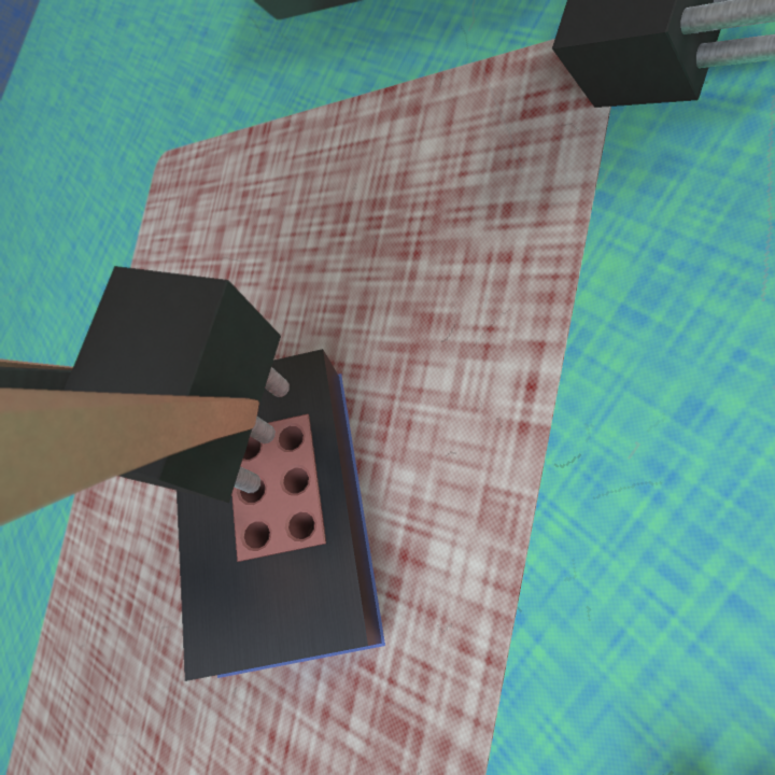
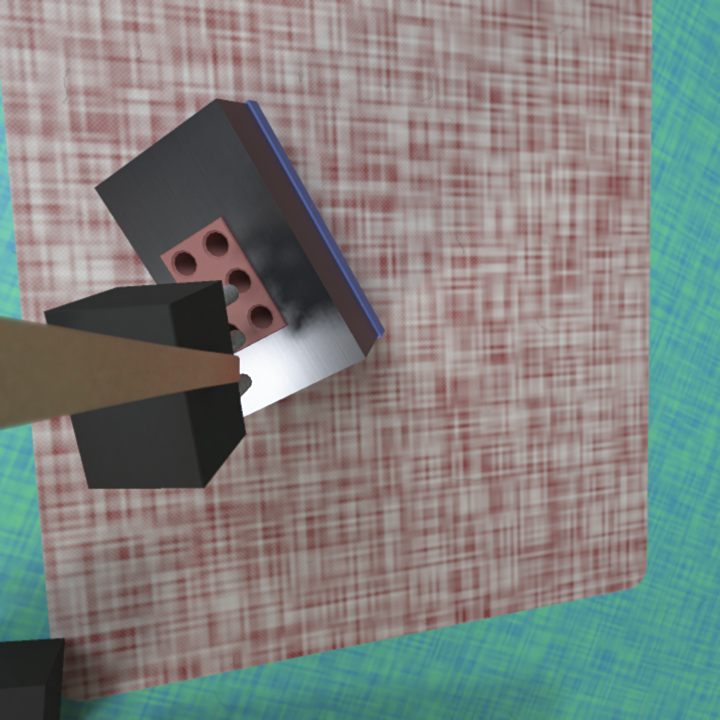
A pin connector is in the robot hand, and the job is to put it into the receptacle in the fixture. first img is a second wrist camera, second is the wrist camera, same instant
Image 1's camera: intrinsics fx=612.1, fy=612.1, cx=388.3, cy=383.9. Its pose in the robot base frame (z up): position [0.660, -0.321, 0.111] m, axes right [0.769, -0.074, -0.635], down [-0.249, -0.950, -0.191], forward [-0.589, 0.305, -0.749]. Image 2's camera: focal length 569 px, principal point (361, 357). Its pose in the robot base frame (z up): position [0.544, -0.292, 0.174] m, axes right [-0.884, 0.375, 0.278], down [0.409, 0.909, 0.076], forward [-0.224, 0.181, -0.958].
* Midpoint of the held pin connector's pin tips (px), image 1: (244, 429)
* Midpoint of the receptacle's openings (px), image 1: (273, 484)
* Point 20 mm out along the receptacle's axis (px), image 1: (246, 466)
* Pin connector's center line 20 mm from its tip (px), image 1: (203, 405)
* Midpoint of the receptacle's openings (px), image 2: (222, 291)
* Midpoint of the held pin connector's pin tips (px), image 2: (215, 339)
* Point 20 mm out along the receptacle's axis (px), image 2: (189, 309)
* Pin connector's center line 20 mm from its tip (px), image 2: (182, 362)
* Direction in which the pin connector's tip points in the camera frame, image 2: [0.14, -0.30, 0.94]
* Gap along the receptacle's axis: 17.9 mm
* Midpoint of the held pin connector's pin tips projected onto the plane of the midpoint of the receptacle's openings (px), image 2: (242, 320)
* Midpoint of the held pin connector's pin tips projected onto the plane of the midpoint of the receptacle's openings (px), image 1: (268, 449)

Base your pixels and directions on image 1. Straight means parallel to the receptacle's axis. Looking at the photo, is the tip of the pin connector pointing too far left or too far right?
It's pointing too far right.

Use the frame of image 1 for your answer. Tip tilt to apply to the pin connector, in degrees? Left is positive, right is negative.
+4°

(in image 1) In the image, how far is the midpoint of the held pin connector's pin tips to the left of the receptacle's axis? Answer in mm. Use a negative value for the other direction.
2.2

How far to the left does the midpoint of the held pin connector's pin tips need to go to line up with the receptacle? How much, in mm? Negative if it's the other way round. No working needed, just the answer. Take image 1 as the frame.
-2.2

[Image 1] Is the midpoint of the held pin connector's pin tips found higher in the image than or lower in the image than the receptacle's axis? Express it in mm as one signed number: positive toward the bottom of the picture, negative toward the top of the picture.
-9.8

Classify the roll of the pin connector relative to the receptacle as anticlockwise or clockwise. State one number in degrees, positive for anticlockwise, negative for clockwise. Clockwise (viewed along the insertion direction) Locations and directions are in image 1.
-24

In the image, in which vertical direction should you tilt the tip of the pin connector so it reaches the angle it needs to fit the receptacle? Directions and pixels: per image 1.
Down

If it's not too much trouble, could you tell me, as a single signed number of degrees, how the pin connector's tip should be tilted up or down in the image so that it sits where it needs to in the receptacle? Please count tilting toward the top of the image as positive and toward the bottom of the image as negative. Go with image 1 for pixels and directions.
-2°

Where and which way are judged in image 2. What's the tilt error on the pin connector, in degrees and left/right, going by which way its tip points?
4° left

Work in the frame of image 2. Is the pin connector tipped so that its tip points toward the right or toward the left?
Its tip points toward the left.
